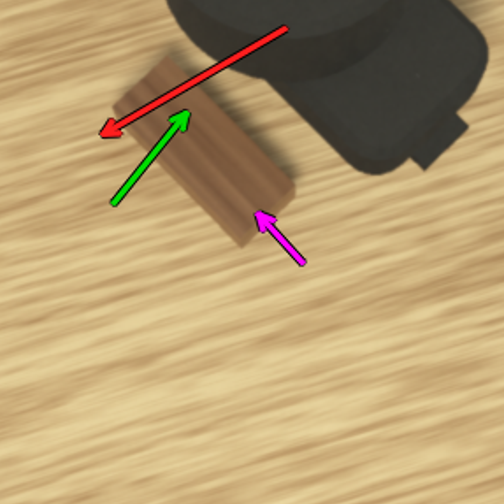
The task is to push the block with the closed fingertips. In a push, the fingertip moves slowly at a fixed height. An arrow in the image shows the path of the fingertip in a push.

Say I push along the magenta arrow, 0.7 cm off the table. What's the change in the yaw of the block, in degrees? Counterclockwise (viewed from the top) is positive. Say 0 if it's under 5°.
0
